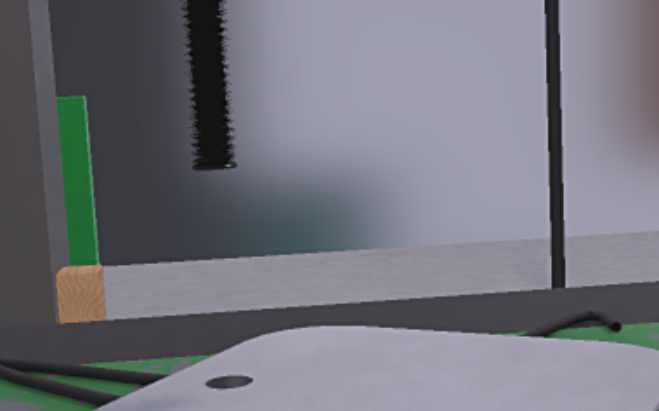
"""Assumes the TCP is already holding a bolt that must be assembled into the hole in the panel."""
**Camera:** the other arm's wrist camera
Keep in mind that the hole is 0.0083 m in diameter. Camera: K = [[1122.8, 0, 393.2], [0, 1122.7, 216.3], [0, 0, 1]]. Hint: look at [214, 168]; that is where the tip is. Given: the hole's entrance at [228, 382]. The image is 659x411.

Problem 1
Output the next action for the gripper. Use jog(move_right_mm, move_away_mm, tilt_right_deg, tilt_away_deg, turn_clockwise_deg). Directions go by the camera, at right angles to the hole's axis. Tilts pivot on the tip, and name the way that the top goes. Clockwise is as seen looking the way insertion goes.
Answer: jog(0.0, 0.0, 0, 0, 0)

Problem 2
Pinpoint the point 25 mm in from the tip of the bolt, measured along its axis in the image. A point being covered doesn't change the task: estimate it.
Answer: [204, 18]

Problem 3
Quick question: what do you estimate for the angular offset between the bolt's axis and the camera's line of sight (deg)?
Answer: 85 degrees

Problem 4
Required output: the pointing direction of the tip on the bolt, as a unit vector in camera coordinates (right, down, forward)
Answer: [0.05, 0.99, 0.13]

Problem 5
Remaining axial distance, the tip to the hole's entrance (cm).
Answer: 3.72 cm

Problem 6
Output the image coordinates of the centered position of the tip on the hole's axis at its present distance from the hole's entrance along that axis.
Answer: [214, 168]

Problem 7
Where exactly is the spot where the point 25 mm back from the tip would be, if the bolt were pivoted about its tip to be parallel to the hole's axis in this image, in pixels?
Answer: [205, 18]

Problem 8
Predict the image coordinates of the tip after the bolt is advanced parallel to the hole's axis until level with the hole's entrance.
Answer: [228, 382]
